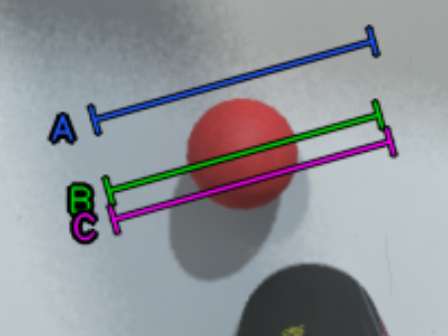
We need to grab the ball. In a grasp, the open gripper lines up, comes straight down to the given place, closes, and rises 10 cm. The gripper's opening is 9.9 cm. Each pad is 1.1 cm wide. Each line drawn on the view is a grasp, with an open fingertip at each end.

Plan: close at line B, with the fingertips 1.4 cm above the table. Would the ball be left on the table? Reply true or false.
false
